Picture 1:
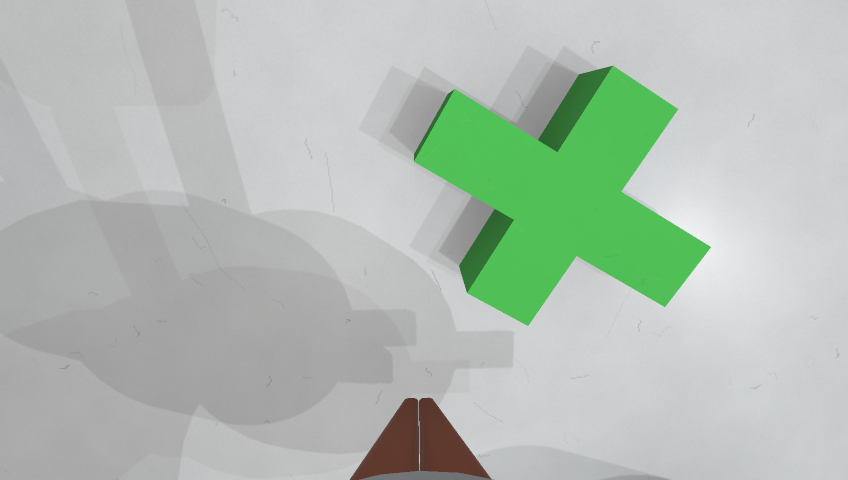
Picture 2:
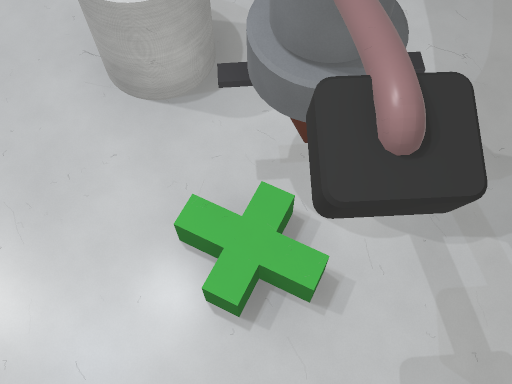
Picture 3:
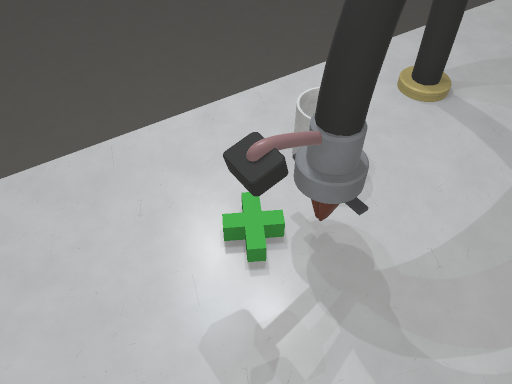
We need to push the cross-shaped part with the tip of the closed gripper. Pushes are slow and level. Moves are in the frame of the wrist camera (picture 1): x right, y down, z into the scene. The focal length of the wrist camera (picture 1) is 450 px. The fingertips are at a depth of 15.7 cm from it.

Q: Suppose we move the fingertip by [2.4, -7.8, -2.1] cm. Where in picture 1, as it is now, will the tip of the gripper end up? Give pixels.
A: [498, 179]

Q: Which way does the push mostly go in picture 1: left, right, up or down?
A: up

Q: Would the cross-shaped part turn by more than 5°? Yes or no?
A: Yes
